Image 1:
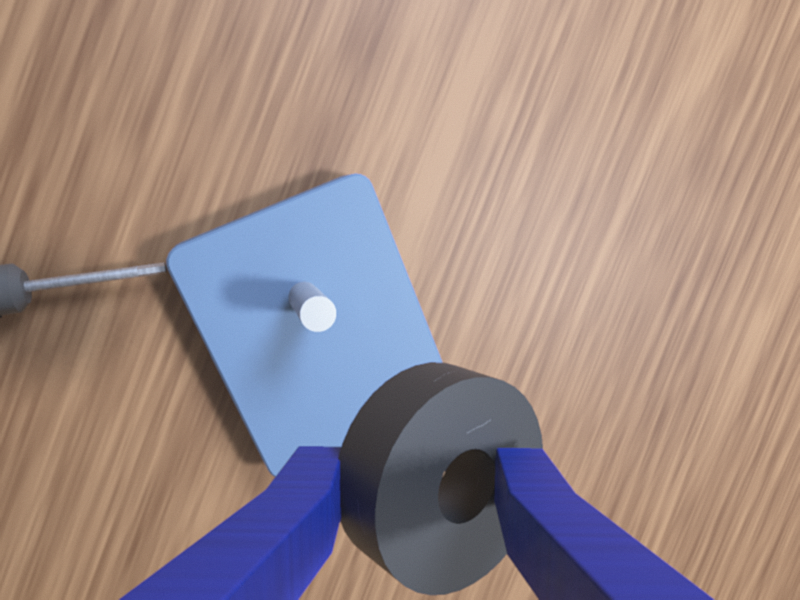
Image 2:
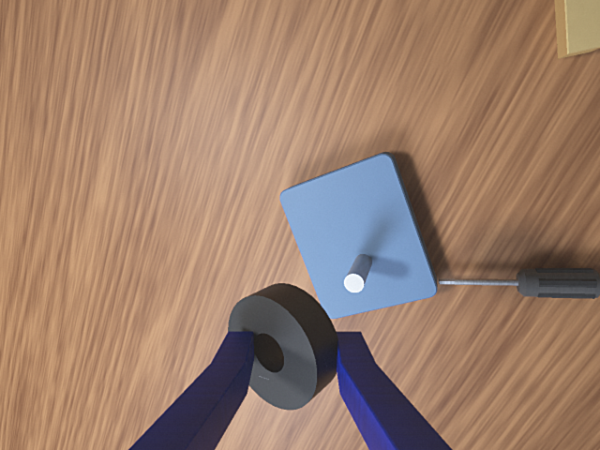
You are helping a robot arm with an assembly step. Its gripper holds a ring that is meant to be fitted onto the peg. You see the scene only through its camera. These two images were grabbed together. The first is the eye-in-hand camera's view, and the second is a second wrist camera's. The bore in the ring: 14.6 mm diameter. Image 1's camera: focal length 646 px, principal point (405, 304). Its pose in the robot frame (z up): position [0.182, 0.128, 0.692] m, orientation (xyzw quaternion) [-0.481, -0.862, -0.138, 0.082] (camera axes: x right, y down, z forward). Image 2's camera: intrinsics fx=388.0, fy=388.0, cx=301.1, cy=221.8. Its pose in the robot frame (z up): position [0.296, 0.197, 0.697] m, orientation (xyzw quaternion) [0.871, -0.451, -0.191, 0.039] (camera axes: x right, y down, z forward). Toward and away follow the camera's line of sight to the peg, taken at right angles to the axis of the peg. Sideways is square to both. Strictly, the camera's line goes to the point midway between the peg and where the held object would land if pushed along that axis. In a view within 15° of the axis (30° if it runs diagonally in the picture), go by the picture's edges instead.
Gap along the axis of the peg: 92 mm
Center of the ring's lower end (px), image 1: (422, 462)
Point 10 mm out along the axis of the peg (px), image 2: (351, 290)
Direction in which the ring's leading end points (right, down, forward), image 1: [-0.60, -0.13, 0.79]
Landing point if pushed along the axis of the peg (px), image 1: (342, 357)
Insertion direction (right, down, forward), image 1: [-0.27, -0.16, 0.95]
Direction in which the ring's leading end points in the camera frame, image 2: [0.62, -0.20, 0.76]
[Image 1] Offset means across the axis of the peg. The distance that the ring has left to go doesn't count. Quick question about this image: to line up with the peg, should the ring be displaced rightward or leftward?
It should be displaced leftward.
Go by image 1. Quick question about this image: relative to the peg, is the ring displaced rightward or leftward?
It's displaced rightward.
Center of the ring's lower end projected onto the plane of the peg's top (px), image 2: (341, 258)
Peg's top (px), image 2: (353, 283)
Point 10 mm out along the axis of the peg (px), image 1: (322, 319)
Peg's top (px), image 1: (318, 314)
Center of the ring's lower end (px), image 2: (293, 336)
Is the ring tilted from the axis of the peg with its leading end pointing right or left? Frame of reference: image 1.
Left
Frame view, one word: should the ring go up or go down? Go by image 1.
up
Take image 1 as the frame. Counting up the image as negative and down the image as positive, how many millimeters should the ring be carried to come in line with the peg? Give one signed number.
-15 mm
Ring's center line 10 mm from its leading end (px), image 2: (276, 347)
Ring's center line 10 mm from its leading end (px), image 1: (453, 478)
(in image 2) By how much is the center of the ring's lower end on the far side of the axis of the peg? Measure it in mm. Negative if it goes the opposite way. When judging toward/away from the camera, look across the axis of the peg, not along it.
-11
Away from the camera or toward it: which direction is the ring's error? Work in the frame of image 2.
Toward the camera.
